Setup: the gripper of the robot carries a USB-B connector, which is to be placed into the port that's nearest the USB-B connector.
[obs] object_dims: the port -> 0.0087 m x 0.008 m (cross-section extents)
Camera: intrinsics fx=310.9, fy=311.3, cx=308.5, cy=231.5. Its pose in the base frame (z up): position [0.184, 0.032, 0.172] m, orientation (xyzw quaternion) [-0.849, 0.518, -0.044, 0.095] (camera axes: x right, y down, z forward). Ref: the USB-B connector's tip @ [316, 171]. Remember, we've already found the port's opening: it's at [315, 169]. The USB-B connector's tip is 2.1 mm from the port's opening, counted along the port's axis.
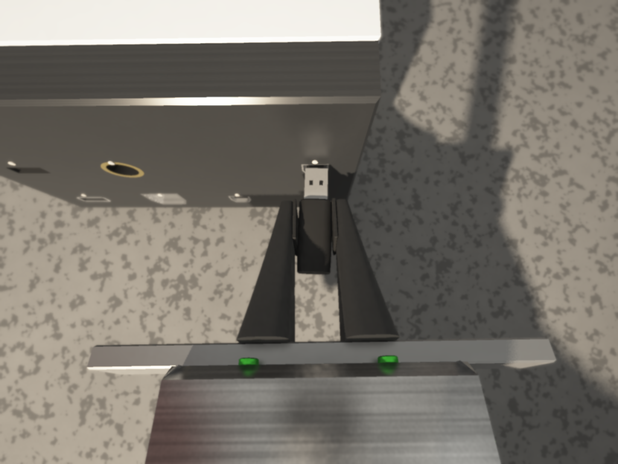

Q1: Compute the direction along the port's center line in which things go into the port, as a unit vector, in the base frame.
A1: [0.89, 0.45, 0.00]
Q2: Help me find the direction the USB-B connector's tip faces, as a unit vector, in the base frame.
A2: [0.90, 0.43, -0.02]
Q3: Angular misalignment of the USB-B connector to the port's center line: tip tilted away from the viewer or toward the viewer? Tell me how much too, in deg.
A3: 1° away
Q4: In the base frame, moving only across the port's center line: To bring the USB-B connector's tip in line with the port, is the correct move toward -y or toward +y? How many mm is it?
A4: 0.5 mm +y
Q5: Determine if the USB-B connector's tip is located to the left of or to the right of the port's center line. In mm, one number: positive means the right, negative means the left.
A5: +0.6
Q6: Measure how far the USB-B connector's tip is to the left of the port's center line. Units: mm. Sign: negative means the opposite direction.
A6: -0.6
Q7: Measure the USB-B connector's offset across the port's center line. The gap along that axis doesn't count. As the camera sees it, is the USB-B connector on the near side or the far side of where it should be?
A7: the near side
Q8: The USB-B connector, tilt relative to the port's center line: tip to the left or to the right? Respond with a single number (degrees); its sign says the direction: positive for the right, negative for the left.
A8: +1
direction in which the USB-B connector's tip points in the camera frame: [0.03, -0.97, 0.23]
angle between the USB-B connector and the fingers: 16°
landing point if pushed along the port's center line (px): [316, 166]
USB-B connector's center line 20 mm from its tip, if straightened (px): [316, 225]
